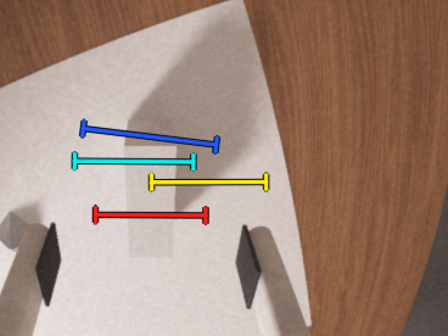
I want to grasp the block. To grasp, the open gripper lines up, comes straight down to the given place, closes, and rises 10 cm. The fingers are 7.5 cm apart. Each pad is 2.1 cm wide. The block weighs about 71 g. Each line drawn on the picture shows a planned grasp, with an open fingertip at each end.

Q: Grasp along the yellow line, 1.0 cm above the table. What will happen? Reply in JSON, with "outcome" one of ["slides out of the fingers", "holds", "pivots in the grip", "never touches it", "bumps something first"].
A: {"outcome": "bumps something first"}
